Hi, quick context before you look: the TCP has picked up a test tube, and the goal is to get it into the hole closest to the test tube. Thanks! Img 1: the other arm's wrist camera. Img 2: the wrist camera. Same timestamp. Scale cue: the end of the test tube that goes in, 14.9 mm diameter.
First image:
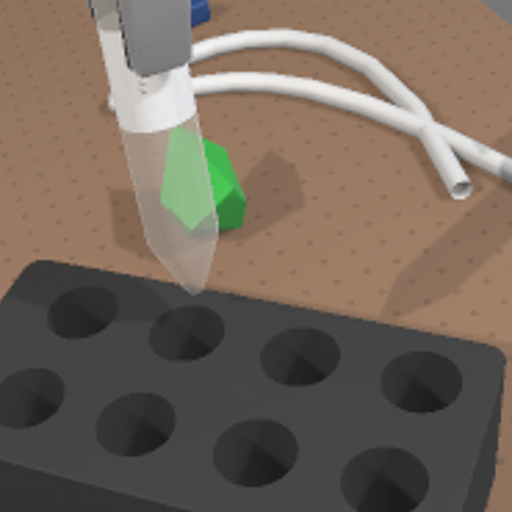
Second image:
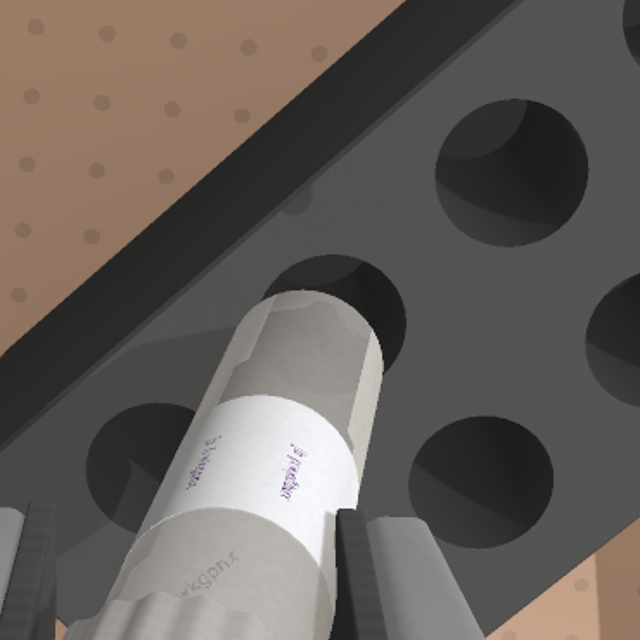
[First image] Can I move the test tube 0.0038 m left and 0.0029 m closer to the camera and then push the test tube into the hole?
No. Tilt the test tube's tail end 10° closer to the camera, pivoting on its tip. Then make that move, and slide it straight in.
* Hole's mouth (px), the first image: (186, 333)
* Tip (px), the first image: (195, 289)
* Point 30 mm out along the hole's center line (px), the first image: (163, 225)
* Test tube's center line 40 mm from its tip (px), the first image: (157, 117)
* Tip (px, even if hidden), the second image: (321, 318)
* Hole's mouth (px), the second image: (331, 325)
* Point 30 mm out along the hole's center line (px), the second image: (352, 442)
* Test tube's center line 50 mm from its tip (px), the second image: (247, 536)
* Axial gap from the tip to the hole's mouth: 0.0092 m
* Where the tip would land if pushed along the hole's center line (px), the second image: (316, 288)
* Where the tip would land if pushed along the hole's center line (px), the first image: (201, 320)
